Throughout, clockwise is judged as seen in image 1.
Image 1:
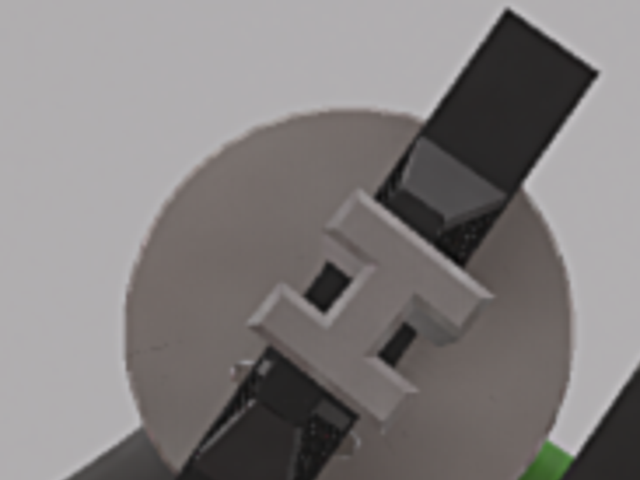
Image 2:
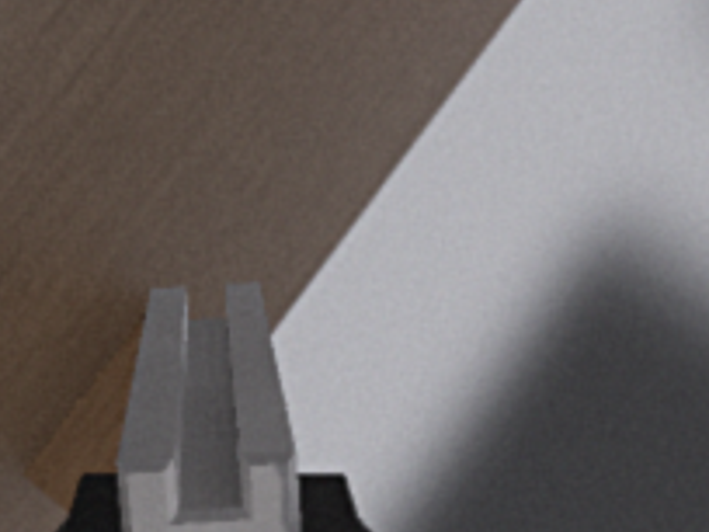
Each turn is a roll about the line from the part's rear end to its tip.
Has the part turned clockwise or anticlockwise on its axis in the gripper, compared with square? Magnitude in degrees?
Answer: clockwise, 4°
